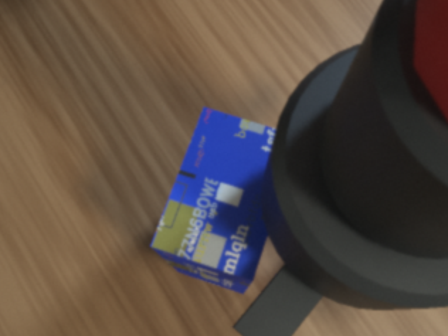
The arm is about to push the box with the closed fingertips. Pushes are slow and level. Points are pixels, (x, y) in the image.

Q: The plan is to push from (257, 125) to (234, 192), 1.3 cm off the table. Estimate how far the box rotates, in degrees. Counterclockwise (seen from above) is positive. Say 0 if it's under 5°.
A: 0
